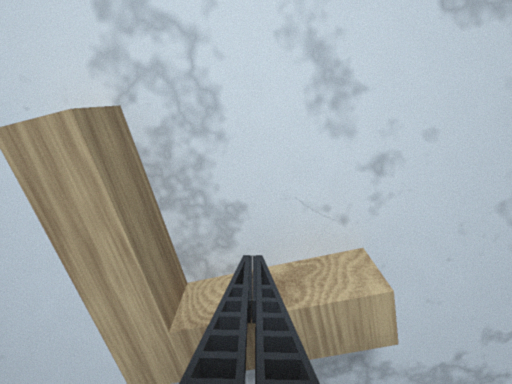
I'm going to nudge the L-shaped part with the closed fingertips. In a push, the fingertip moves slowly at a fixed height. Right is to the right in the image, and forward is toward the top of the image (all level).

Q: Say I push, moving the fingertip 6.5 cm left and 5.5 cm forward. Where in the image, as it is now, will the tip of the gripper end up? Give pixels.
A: (69, 132)

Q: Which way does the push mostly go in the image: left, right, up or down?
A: left

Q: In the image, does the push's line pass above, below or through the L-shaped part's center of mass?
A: Above it

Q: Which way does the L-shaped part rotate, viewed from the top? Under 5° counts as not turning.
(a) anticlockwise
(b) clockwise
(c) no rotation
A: a

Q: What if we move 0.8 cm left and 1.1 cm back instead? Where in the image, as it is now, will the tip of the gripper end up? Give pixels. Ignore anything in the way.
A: (233, 287)
